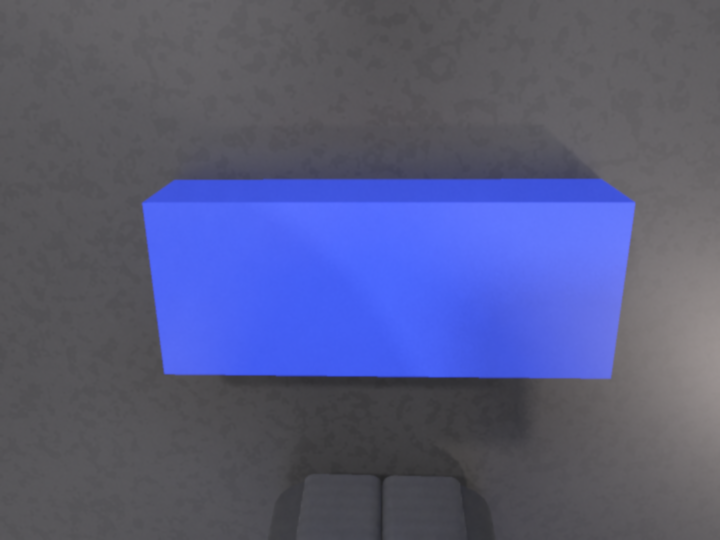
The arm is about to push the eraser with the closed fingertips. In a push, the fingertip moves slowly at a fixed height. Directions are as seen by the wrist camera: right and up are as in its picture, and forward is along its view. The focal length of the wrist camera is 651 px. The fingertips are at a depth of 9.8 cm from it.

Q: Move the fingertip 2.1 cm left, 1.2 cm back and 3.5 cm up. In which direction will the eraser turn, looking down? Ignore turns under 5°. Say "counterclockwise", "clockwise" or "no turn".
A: clockwise

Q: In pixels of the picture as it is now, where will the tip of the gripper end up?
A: (226, 297)
